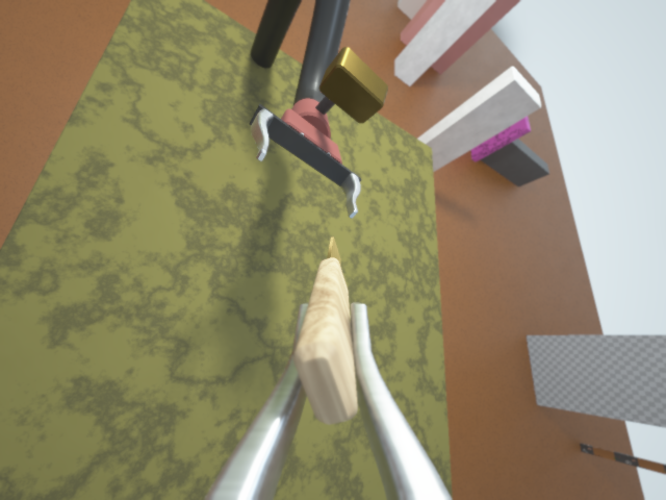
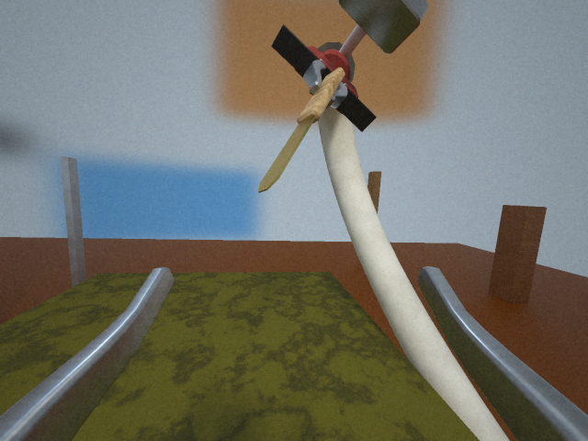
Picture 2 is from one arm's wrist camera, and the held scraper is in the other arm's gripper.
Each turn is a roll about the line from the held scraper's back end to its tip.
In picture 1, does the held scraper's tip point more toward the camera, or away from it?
away

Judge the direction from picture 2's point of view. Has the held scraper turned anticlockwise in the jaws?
no
